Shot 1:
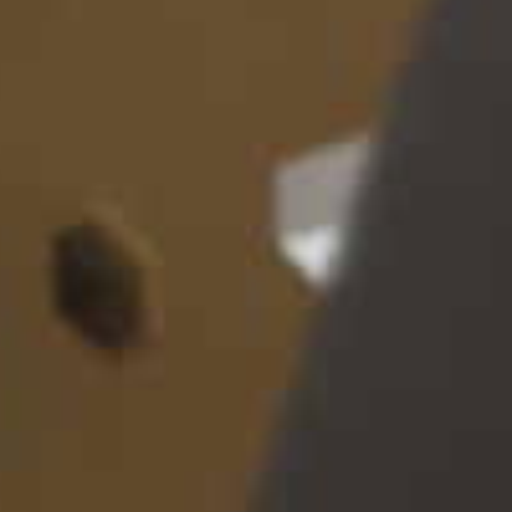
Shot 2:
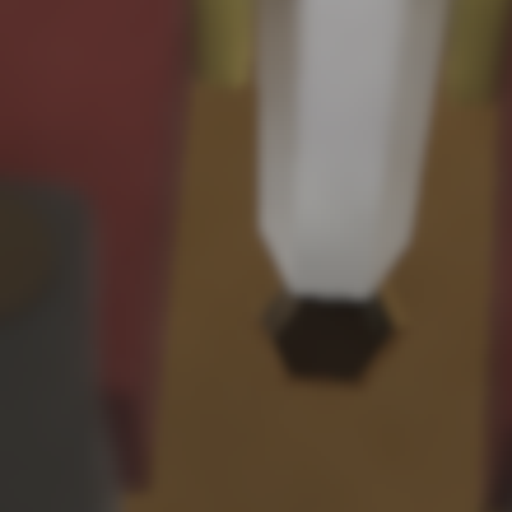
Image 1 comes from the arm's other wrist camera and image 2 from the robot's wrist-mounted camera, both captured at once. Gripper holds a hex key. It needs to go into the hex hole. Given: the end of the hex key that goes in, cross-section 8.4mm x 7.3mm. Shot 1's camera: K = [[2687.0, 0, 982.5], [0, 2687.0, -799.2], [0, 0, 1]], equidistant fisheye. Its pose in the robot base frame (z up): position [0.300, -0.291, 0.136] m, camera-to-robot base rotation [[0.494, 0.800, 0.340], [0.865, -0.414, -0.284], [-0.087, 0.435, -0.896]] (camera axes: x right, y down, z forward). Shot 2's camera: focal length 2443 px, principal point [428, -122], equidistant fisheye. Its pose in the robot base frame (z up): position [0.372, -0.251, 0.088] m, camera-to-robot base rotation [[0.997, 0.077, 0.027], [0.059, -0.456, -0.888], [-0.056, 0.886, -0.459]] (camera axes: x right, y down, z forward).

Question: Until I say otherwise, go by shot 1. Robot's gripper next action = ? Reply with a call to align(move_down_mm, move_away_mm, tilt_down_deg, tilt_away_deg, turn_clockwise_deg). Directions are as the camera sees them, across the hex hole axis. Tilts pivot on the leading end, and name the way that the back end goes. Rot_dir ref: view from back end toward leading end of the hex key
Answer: align(0.0, 0.0, 0, 0, 0)
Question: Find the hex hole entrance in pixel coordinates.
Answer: [108, 283]
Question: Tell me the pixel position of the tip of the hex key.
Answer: [317, 222]
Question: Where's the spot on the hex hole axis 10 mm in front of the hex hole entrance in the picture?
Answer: [234, 247]
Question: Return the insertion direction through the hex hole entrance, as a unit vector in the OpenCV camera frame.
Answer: [-0.86, 0.41, 0.28]
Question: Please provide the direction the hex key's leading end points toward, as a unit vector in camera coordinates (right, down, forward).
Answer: [-0.86, 0.41, 0.28]
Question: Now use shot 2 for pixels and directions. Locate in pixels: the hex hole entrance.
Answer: [328, 319]
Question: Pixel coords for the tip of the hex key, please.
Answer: [334, 237]
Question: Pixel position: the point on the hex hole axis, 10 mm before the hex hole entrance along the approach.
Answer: [331, 270]
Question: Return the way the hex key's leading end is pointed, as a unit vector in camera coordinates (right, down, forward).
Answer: [-0.06, 0.46, 0.89]
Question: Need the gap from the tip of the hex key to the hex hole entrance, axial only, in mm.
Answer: 16
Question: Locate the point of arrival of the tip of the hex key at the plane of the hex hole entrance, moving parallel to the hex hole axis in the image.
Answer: [328, 318]
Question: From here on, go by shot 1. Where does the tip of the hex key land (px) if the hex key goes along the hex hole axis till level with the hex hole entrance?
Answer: [109, 283]
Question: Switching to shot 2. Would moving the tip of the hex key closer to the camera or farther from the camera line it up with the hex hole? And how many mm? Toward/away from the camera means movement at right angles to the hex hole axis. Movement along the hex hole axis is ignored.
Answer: 0 mm
